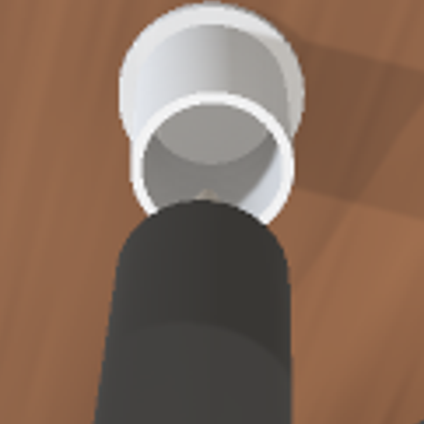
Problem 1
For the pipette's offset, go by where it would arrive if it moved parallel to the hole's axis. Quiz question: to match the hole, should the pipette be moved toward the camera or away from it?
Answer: Away from it
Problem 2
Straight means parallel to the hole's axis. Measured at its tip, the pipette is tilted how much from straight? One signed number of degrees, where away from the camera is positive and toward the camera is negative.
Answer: +3°
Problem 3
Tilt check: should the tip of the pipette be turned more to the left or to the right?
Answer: left
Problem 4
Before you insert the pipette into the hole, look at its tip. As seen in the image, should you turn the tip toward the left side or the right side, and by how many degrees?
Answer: The left side, 2 degrees
